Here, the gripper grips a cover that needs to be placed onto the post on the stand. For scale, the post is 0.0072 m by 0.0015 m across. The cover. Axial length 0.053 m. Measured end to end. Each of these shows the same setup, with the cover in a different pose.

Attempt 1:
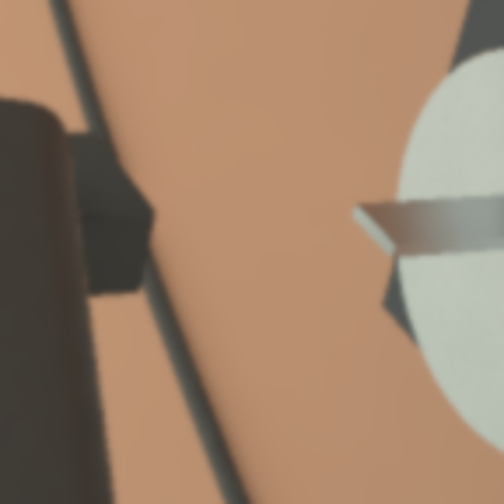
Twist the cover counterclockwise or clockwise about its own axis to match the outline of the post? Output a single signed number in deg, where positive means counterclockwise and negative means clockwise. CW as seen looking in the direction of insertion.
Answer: -0.3
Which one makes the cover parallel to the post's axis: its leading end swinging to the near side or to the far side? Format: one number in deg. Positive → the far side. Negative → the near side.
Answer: 0.0
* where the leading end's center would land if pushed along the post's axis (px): (337, 196)
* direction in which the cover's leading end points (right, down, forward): [0.95, -0.03, 0.30]

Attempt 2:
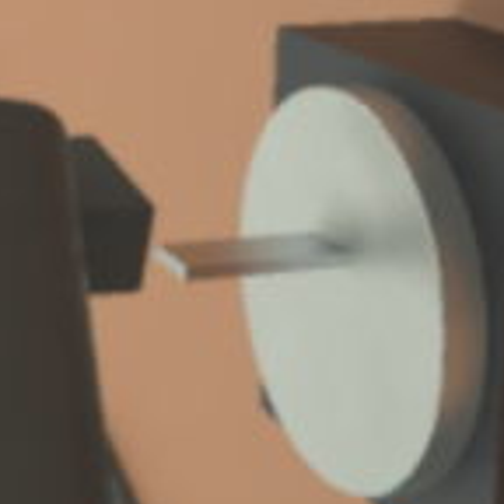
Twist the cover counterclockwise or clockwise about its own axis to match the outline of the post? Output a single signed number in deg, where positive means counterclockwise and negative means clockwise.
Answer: 12.7
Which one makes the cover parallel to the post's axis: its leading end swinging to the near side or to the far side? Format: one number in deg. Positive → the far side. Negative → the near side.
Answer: -3.3
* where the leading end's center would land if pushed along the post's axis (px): (188, 205)
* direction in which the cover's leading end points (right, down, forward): [0.95, -0.02, 0.30]

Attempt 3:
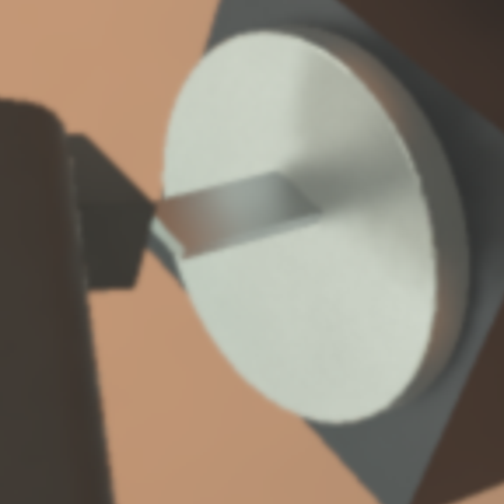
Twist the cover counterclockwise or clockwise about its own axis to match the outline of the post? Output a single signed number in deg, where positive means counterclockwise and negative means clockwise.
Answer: -9.6
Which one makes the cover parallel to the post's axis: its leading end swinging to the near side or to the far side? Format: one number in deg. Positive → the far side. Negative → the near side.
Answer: 2.0
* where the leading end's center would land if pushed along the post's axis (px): (162, 196)
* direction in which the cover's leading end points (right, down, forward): [0.91, 0.01, 0.41]

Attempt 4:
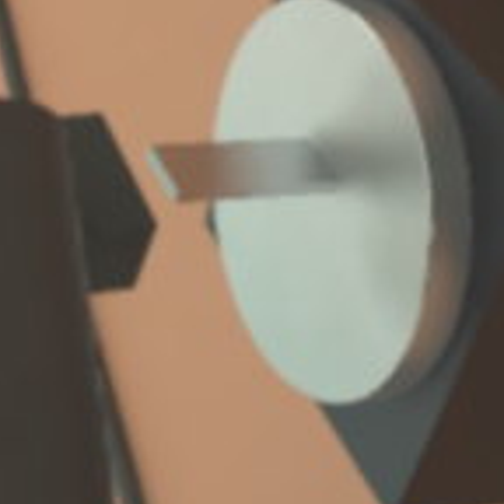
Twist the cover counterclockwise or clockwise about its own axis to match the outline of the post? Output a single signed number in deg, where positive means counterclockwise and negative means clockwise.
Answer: 7.7
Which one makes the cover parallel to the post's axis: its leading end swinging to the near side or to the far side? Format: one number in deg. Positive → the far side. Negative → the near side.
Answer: 0.3
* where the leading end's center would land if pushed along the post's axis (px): (175, 195)
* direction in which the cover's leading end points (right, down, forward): [0.95, -0.06, 0.30]

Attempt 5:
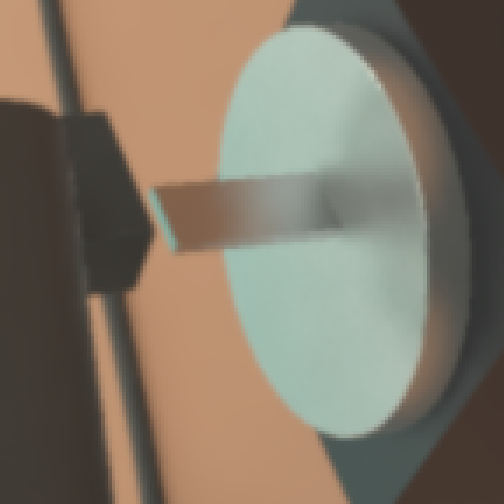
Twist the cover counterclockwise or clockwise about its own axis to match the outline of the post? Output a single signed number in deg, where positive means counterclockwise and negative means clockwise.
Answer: 0.3
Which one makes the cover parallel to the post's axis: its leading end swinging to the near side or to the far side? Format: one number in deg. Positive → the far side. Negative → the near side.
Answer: 2.1
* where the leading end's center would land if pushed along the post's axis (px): (173, 194)
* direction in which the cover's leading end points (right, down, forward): [0.97, -0.09, 0.24]

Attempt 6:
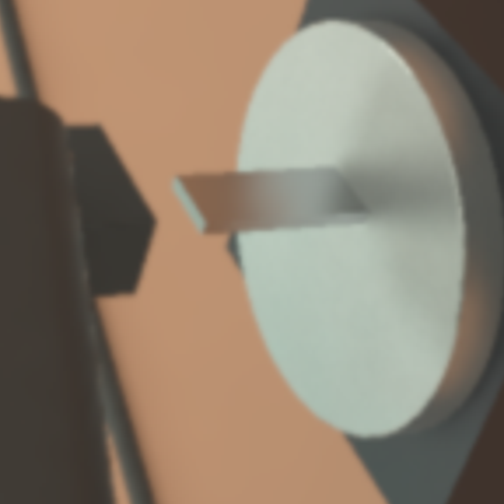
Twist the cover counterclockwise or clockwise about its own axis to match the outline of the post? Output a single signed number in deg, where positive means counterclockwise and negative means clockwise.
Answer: 0.0
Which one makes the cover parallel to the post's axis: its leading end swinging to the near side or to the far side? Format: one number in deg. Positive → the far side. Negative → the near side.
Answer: 0.0
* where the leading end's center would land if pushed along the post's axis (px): (188, 202)
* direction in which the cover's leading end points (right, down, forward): [0.95, -0.02, 0.30]

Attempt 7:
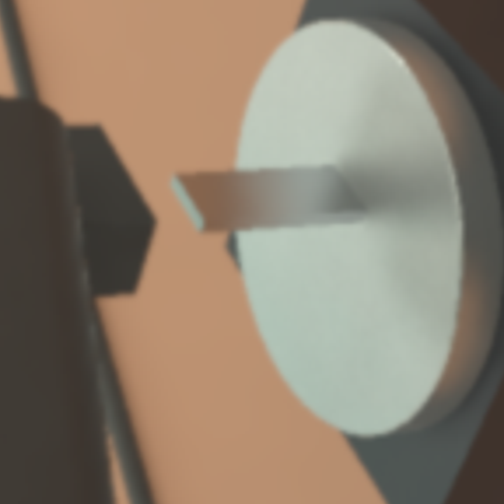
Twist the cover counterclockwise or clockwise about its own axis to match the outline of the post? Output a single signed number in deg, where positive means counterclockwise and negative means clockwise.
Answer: 0.0
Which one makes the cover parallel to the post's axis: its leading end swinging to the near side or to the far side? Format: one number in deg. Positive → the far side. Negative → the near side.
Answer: 0.0
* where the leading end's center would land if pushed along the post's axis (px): (186, 203)
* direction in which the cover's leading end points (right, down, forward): [0.95, -0.02, 0.30]

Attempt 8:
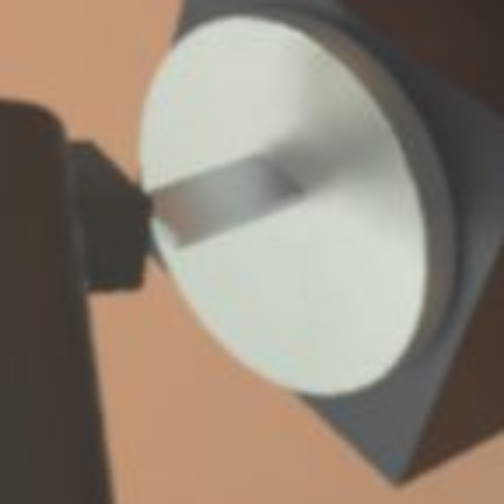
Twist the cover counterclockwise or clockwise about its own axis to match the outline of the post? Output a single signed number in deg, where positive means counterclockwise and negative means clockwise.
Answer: -15.0
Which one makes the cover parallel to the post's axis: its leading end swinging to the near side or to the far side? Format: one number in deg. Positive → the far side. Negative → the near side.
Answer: 10.9
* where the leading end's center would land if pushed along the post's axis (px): (175, 192)
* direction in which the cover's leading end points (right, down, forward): [0.95, -0.02, 0.30]
